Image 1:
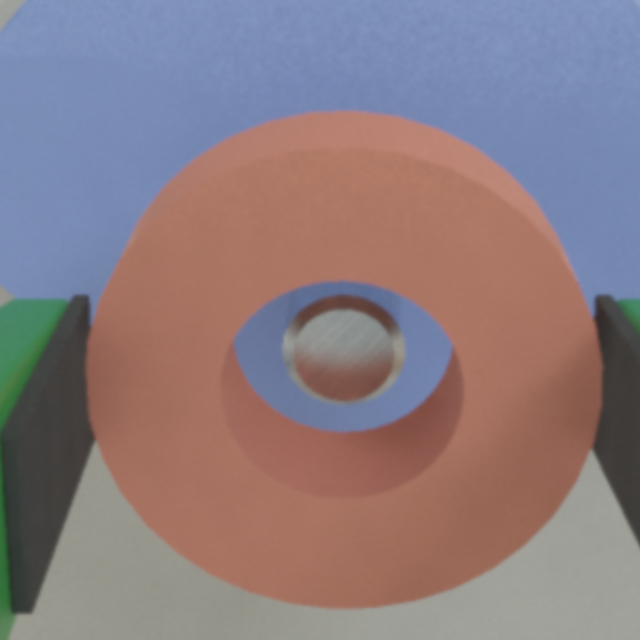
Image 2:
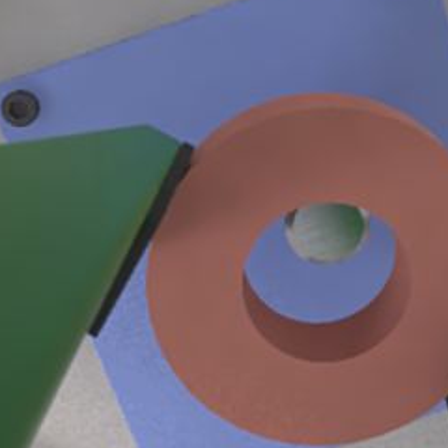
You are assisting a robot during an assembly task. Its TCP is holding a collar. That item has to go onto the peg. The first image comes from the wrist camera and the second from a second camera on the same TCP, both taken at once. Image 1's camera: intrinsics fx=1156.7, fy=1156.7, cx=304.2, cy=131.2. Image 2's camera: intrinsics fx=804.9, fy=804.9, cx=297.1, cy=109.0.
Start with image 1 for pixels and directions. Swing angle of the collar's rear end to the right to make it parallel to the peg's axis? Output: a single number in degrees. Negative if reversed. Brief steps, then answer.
Leading end at (342, 334)
10 mm back along its center line: (341, 378)
If it were straight, that would be at (341, 378)
The difference has a component of 0.0 px to the right
At about 9.56 px/mm, that's 0.0 / 9.56 = 0.0 mm
Its rear end leans asin(0.0 / 10) = 0° that way
Answer: 0
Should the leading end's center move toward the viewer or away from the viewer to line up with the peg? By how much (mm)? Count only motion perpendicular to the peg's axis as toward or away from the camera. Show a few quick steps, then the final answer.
Image 1: leading end at (342, 334), peg at (343, 356)
Image 2: leading end at (319, 251), peg at (328, 227)
Let g be the gap along the axis, d the offset away from image 1's camera, and s the offset to the right in image 1
s ≈ -0.2 mm
In image 1 it looks -2.4 mm out along the axis: 0.47 g + 0.88 d = -2.4
In image 2 it looks 3.3 mm out along the axis: 0.35 g - 0.64 d - 0.68 s = 3.3
Solving: g = 2.1 mm, d = -3.8 mm
Answer: away, 3.8 mm
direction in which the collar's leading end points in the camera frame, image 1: [0.04, -0.29, 0.96]
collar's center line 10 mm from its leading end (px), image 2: (325, 275)
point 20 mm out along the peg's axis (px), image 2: (343, 274)
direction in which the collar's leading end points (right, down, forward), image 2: [-0.07, -0.19, 0.98]
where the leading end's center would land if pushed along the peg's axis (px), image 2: (318, 246)
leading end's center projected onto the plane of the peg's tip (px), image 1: (342, 326)
